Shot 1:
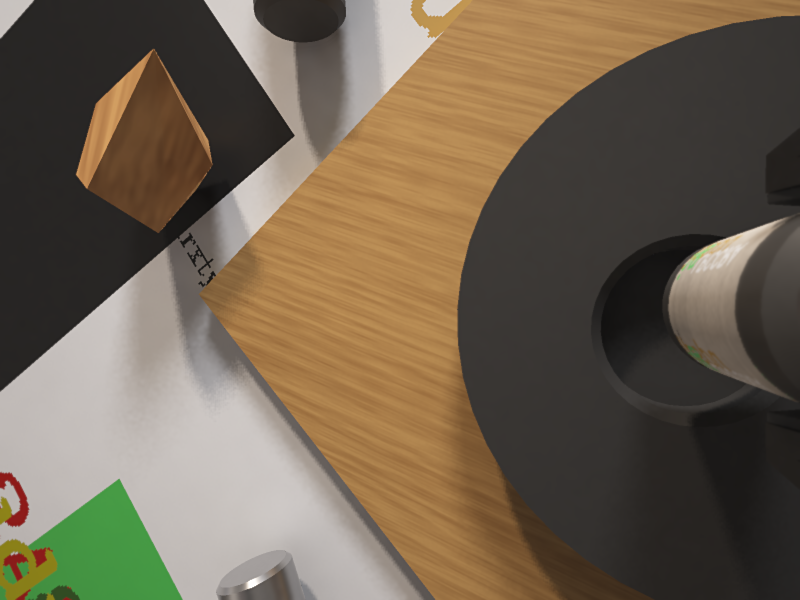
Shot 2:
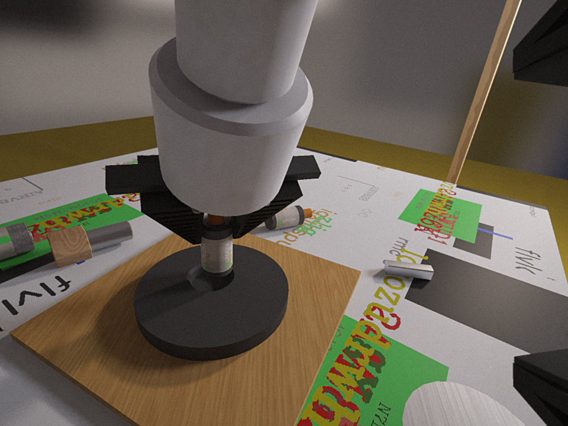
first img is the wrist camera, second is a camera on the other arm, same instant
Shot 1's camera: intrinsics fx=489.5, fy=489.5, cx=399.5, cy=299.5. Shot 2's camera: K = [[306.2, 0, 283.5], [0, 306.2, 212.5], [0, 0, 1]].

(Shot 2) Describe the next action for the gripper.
Shift the held workpiece 5.0 mm to the left. Then guide it straight in.
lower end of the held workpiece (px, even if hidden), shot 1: [732, 306]
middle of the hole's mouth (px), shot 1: [693, 330]
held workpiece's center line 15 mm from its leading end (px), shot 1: [773, 307]
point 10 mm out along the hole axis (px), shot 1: [712, 334]
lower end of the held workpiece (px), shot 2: [217, 270]
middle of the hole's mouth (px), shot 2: [210, 275]
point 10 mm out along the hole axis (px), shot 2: [210, 265]
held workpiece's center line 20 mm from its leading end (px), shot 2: [216, 248]
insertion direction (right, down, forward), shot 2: [-0.07, 0.88, 0.46]
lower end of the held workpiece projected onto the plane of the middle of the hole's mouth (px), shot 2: [217, 277]
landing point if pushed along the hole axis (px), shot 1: [717, 306]
